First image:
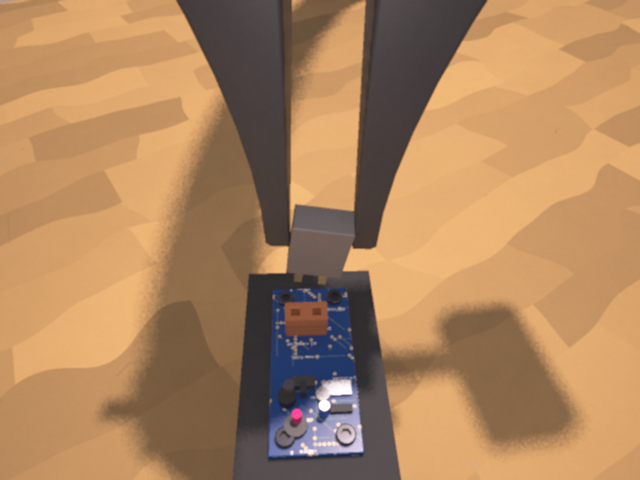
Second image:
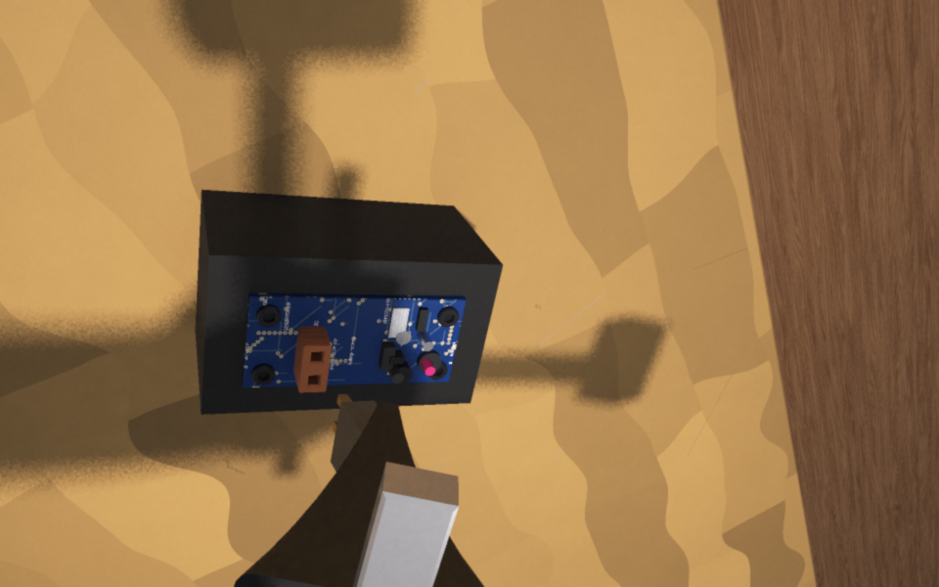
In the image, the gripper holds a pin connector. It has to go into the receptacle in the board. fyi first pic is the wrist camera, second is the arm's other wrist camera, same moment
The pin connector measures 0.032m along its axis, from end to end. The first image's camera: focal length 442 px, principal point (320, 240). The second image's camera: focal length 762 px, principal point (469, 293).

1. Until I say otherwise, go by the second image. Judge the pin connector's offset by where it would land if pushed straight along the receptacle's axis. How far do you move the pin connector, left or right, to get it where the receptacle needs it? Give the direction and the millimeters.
3 mm left
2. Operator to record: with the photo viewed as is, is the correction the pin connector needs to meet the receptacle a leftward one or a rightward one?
Leftward
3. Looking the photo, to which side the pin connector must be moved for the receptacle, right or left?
Left
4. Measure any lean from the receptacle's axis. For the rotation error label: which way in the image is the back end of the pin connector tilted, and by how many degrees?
Right, 9°
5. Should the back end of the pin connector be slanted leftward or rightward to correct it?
It should be slanted leftward.
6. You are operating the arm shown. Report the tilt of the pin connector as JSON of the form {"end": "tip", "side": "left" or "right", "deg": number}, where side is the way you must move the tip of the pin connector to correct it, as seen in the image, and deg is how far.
{"end": "tip", "side": "right", "deg": 9}
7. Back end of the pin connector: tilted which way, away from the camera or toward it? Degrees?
Toward the camera, 5°
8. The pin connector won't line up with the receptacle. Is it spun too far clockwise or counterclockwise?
It's spun 4° too far clockwise.
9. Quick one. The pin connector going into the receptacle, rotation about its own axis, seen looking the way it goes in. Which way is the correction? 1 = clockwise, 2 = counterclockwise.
2
